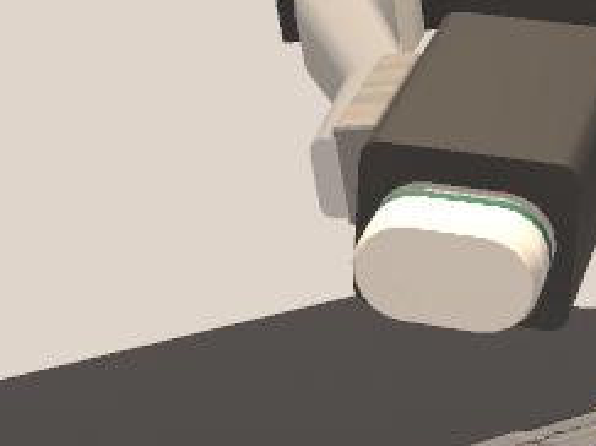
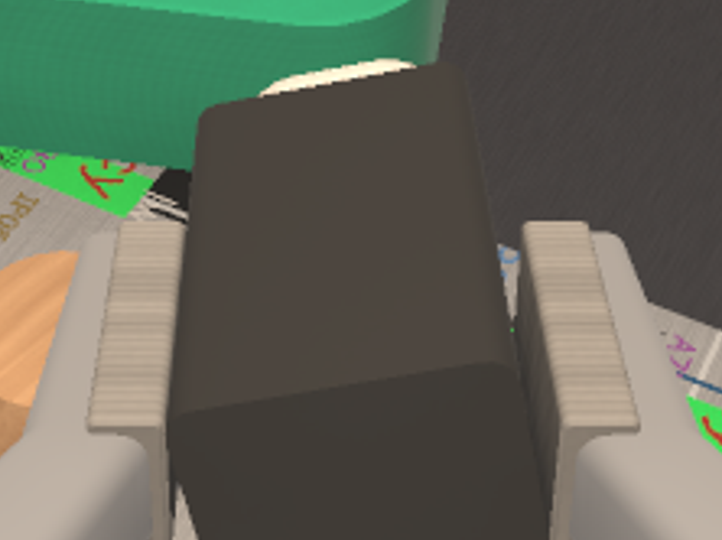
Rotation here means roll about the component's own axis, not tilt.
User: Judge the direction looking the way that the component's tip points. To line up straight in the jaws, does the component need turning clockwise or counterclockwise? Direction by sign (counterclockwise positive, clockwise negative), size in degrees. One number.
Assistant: -12

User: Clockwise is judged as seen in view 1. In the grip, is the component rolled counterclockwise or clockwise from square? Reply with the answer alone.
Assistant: Clockwise
